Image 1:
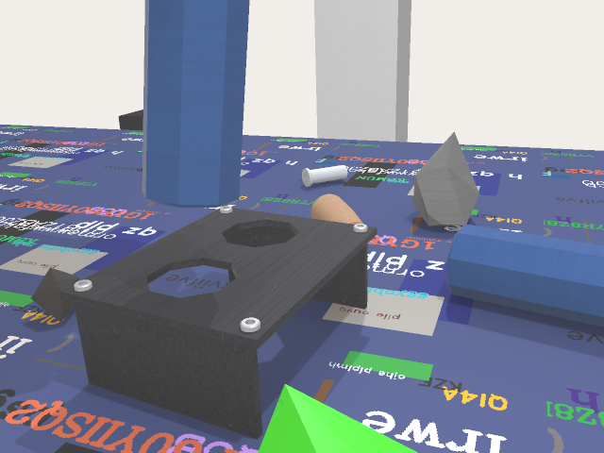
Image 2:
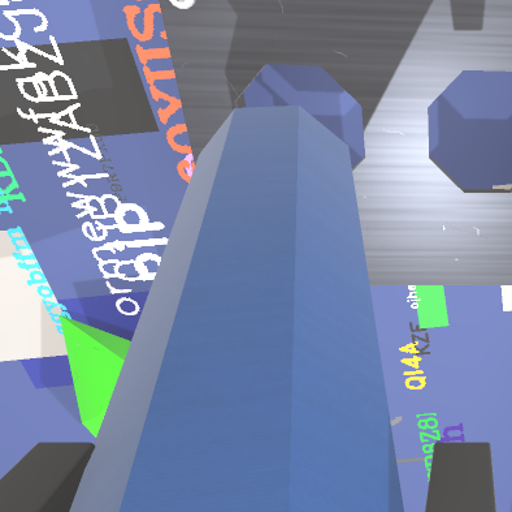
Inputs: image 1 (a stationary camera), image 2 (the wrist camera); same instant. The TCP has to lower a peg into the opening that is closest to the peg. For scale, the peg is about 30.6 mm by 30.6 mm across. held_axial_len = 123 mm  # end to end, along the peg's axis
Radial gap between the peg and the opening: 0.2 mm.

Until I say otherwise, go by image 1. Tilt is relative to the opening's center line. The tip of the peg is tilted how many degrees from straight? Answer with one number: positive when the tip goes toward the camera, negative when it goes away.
+6°
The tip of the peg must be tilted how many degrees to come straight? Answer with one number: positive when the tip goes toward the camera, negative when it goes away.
-6°
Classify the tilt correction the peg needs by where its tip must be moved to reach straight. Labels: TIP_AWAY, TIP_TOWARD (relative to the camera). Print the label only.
TIP_AWAY
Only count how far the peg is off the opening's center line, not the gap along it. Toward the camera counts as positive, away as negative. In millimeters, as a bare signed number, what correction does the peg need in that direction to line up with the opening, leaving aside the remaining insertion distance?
-1.3
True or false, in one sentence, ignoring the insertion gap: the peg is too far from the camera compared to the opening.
False, it is not too far from the camera.
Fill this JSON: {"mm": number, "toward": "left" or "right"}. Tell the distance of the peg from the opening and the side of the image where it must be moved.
{"mm": 2.0, "toward": "left"}
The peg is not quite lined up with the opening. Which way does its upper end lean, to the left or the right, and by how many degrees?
To the right, 8°
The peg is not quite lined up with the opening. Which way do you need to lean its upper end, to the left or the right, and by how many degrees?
To the left, 8°
